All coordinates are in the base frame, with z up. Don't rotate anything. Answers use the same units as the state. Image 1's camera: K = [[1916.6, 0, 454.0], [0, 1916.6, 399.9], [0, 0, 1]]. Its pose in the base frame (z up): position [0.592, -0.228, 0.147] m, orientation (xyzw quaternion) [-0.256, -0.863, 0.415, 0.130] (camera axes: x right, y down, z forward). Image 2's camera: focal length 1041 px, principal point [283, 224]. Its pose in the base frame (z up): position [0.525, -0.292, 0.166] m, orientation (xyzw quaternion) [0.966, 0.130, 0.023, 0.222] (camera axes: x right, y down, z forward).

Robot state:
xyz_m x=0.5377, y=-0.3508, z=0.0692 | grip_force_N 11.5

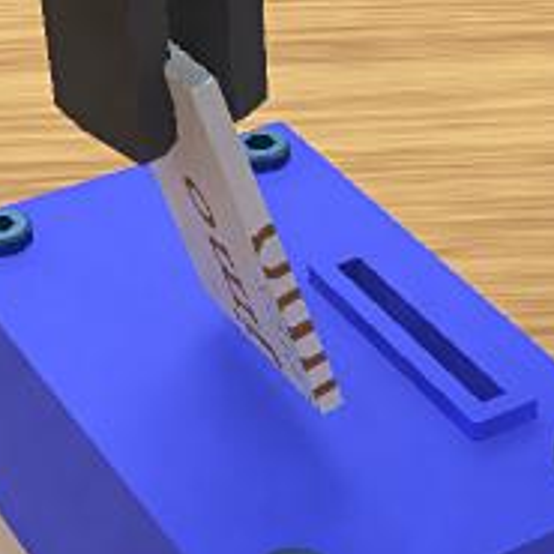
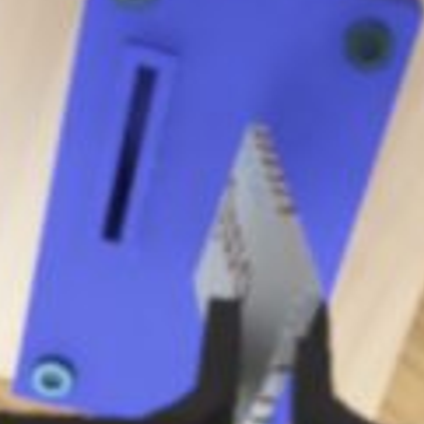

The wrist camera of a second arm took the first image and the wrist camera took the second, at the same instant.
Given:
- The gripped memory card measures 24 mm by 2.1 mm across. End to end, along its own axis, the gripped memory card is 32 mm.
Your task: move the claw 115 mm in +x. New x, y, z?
x=0.6527, y=-0.3508, z=0.0692
